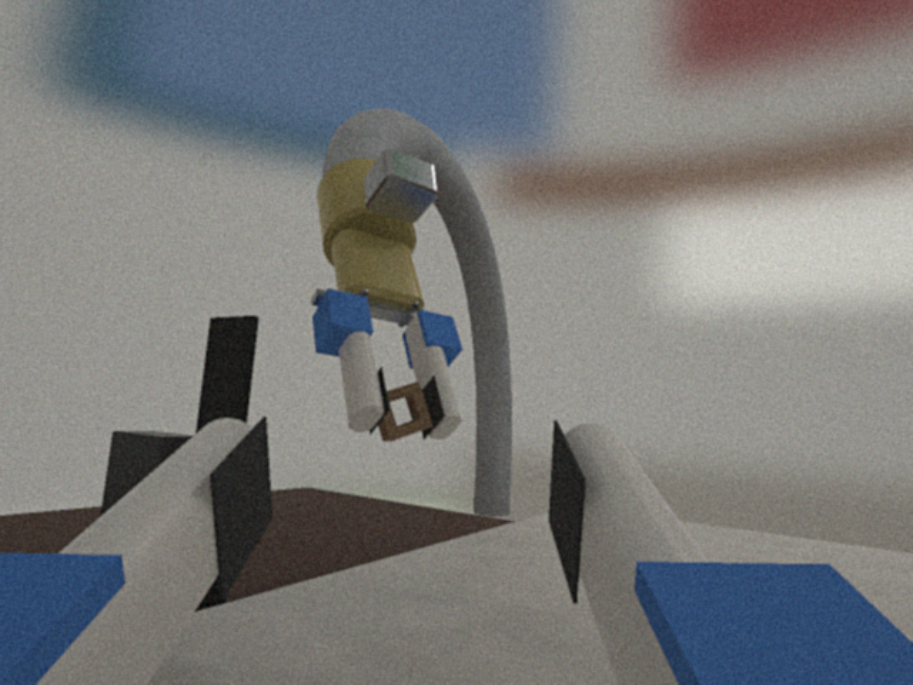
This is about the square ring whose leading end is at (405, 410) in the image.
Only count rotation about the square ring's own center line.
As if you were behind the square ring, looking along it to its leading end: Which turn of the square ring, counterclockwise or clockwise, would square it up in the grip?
counterclockwise
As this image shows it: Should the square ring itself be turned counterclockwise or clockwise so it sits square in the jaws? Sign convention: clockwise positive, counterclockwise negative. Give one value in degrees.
+23
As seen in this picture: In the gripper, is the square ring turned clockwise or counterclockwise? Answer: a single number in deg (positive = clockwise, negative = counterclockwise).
-23
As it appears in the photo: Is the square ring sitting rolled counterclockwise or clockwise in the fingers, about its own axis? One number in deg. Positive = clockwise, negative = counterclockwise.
-23
